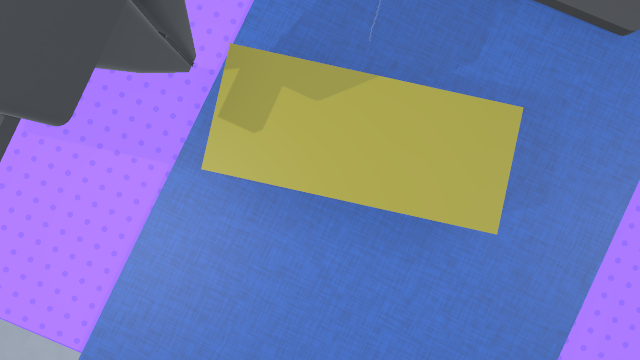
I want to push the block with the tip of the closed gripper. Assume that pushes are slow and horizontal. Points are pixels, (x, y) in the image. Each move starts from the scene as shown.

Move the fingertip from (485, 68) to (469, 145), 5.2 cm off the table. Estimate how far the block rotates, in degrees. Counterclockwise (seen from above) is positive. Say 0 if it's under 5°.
-17

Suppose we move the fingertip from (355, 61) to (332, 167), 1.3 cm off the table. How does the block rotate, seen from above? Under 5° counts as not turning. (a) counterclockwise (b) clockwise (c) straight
a

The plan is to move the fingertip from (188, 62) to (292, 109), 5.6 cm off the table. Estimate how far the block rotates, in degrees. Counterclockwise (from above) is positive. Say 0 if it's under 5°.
0

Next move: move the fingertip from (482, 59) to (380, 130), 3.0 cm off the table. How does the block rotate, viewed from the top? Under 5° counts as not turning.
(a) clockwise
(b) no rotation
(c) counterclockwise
a

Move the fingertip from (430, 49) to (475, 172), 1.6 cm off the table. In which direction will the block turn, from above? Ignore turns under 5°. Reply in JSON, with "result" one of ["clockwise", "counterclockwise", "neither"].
{"result": "clockwise"}

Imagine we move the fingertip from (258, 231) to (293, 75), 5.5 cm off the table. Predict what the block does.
It slides, and turns clockwise by about 40° (seen from above).

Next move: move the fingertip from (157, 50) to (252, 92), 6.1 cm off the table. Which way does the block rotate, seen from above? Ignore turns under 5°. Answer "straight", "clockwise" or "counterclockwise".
straight
